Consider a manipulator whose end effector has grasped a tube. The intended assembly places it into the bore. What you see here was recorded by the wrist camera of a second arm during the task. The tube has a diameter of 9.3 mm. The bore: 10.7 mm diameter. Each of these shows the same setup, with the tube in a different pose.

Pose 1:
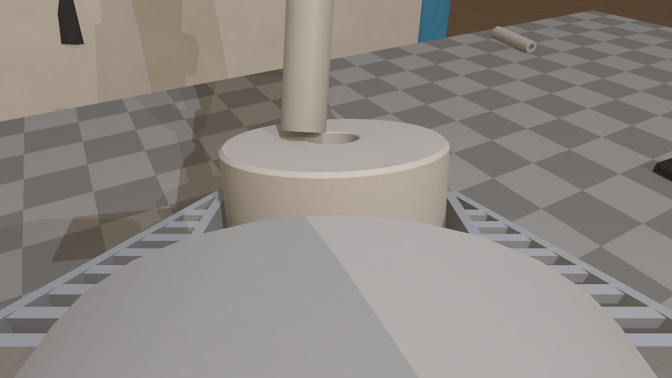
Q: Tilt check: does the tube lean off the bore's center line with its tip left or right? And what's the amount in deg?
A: left, 6 degrees
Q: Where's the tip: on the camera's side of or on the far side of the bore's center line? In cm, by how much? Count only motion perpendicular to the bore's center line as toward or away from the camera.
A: far side, 0.21 cm
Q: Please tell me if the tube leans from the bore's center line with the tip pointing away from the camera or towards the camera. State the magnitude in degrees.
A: towards, 10 degrees
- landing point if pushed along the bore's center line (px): [303, 136]
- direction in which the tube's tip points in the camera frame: [-0.06, 0.99, 0.16]

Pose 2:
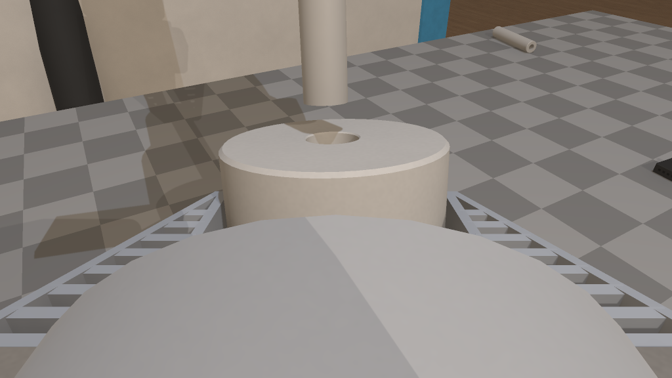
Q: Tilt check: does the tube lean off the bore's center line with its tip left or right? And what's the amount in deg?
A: 0 degrees
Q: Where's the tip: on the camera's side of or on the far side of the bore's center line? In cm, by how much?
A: far side, 0.56 cm
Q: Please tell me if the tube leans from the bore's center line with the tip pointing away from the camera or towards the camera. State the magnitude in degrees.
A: 0 degrees
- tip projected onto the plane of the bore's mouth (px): [326, 131]
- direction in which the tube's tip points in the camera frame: [0.03, 0.94, 0.33]

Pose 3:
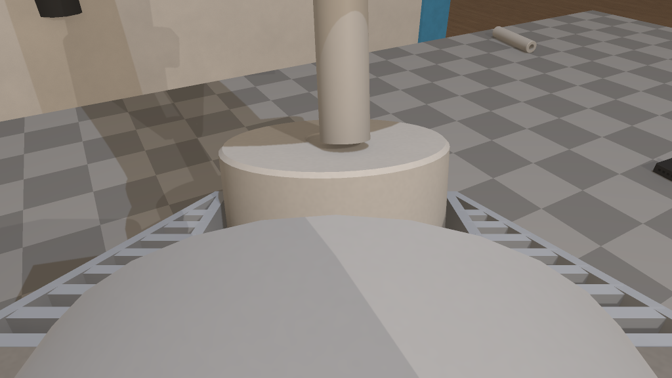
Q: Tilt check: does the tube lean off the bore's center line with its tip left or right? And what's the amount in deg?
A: right, 1 degree
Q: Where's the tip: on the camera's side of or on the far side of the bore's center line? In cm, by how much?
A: camera's side, 0.78 cm
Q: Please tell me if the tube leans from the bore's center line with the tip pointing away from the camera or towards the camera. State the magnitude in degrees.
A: towards, 3 degrees
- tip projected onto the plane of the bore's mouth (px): [345, 146]
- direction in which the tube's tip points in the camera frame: [0.04, 0.96, 0.29]
